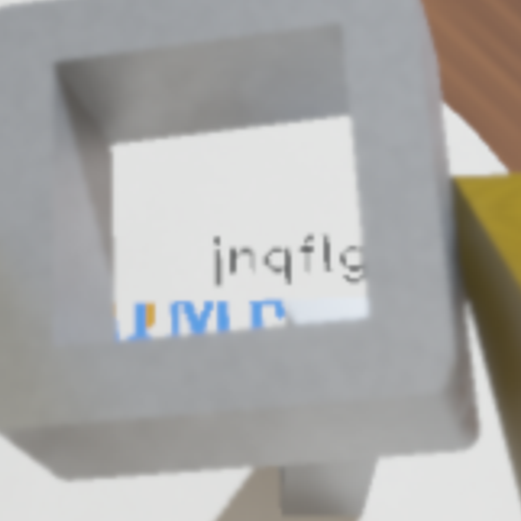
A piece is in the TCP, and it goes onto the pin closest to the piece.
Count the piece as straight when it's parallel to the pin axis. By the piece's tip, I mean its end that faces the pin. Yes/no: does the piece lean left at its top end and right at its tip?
yes

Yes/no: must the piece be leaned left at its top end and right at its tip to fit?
no

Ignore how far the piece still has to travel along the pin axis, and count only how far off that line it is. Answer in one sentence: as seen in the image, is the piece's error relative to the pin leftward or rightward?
Its error is leftward.
